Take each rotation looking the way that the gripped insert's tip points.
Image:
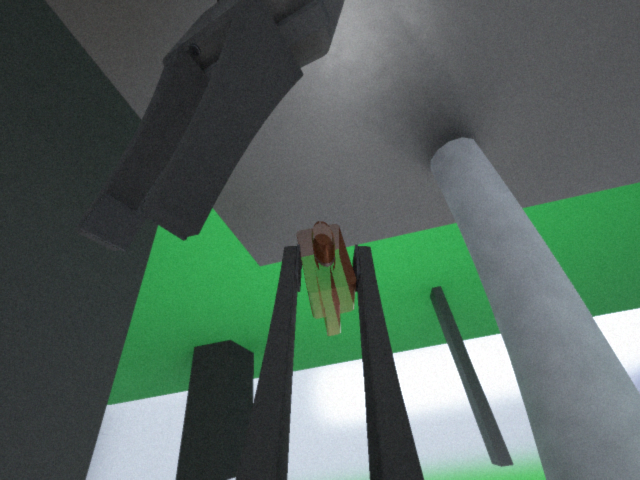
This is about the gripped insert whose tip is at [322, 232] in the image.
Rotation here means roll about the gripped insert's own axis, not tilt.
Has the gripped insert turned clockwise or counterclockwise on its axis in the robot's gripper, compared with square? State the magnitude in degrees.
12 degrees clockwise

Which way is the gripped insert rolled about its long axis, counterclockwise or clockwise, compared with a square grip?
Clockwise
